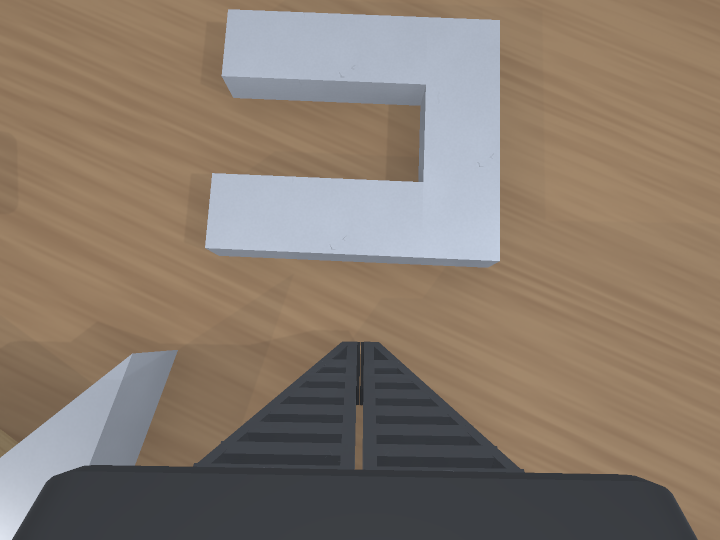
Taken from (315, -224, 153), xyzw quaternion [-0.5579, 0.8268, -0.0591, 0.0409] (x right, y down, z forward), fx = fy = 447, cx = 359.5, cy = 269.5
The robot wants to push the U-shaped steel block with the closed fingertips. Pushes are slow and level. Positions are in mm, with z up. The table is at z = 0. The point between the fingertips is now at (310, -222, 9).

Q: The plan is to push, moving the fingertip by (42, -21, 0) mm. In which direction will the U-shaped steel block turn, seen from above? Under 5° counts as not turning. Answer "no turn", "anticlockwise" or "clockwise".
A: no turn

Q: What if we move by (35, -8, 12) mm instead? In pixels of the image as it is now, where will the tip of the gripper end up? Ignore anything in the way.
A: (342, 232)

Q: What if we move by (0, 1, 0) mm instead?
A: (358, 351)
